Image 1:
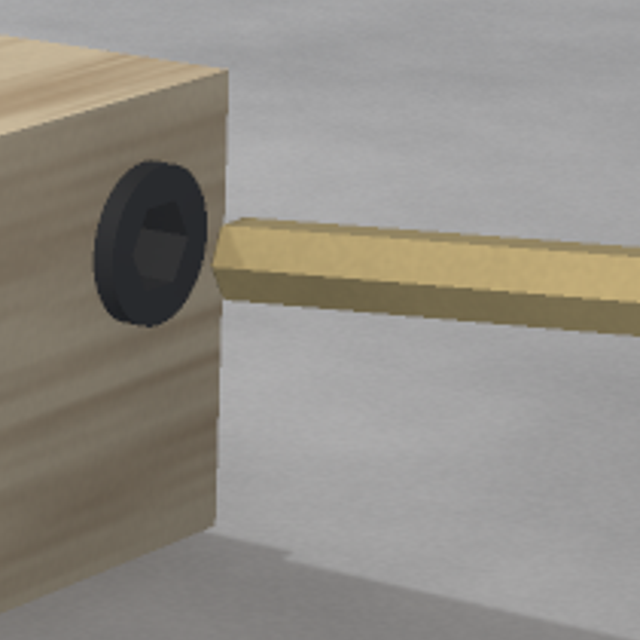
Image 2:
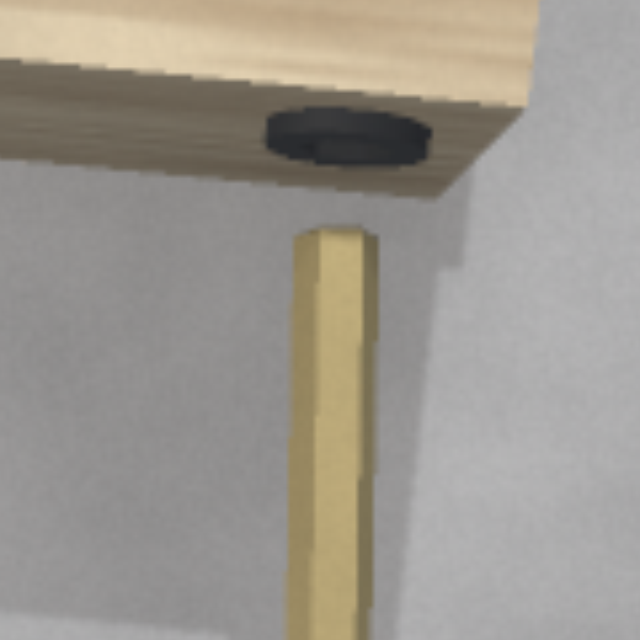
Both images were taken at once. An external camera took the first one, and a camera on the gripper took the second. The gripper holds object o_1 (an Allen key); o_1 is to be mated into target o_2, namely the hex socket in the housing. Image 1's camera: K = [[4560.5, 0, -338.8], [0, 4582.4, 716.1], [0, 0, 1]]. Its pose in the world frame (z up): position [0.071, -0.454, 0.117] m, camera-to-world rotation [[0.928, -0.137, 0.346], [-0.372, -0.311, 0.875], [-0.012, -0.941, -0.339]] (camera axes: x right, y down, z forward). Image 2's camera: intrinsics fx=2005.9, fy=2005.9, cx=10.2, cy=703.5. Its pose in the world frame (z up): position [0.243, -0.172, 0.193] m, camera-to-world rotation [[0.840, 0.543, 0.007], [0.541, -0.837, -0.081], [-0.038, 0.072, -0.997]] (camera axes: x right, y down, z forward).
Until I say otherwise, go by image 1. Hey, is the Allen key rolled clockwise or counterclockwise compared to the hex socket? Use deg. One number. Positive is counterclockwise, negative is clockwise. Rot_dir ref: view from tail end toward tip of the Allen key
-1
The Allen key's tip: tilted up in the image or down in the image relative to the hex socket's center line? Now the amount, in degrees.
5° down
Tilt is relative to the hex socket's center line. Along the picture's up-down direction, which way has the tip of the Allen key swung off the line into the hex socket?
Downward
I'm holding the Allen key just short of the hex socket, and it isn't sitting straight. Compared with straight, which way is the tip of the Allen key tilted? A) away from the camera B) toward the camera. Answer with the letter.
B
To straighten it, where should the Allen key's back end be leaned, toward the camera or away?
It should be leaned toward the camera.
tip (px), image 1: x=229, y=258
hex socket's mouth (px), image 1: x=160, y=245
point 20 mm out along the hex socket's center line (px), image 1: x=369, y=284
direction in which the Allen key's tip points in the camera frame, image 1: [-0.80, -0.13, 0.58]
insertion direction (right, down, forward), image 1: [-0.75, -0.21, 0.62]
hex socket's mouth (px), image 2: x=345, y=150
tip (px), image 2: x=336, y=234
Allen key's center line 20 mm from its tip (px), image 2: x=331, y=479
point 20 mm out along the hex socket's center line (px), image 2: x=318, y=396
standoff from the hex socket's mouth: 7 mm
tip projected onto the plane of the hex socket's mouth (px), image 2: x=345, y=150
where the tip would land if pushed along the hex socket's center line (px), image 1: x=160, y=245
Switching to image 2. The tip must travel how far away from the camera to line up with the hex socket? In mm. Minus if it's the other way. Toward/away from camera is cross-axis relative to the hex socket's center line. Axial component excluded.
0
